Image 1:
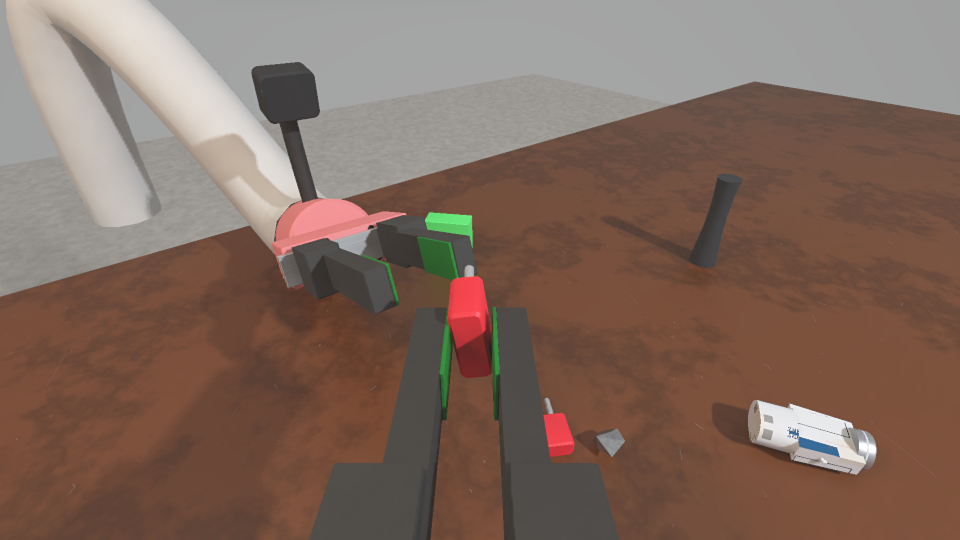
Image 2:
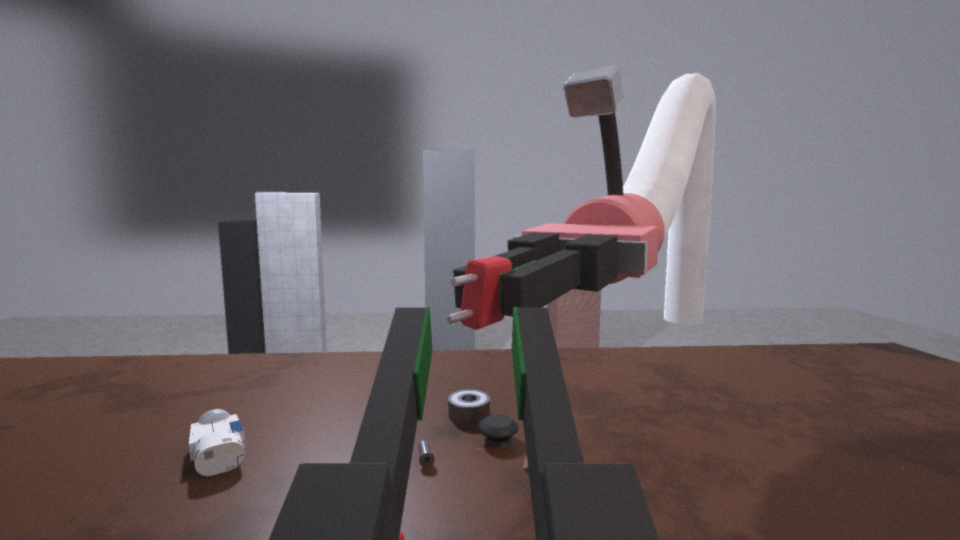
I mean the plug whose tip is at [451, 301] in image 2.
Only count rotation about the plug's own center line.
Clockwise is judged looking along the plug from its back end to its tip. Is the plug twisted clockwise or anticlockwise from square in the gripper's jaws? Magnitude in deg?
8° anticlockwise

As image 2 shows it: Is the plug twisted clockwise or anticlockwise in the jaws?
Clockwise

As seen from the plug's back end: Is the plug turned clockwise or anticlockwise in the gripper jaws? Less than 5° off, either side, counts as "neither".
Anticlockwise

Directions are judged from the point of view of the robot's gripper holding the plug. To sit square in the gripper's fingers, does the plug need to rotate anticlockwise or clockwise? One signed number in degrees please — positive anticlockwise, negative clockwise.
-8

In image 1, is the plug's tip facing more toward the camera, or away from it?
Away
